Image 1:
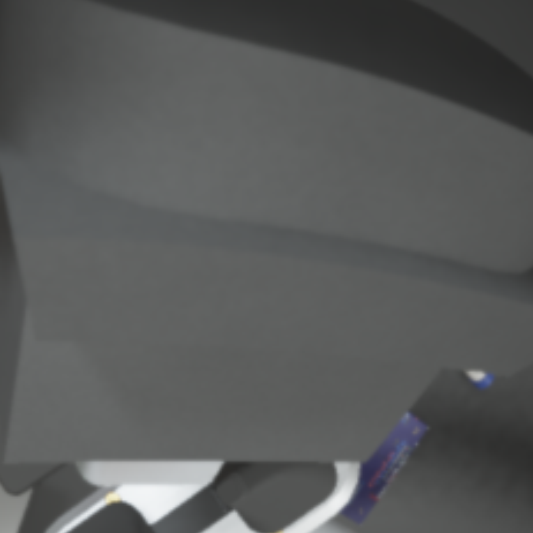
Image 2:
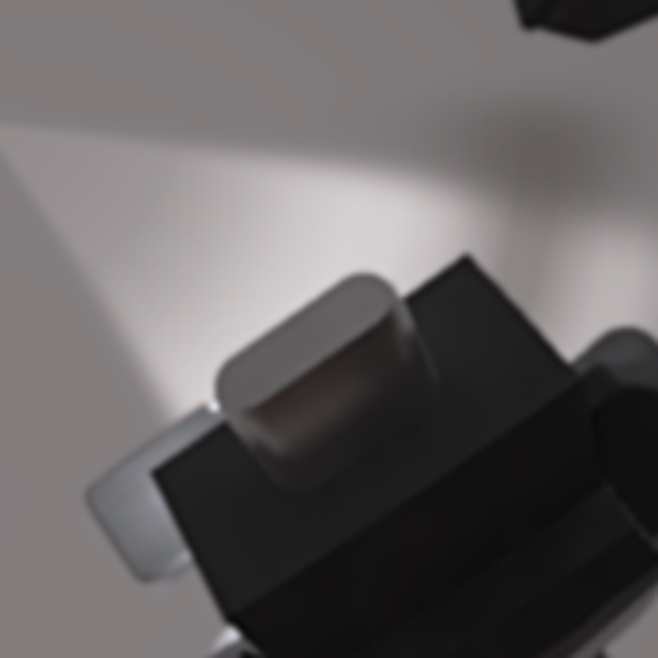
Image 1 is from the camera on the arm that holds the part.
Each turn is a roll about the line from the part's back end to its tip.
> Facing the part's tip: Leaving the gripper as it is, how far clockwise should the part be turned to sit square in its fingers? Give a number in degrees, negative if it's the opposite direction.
-5
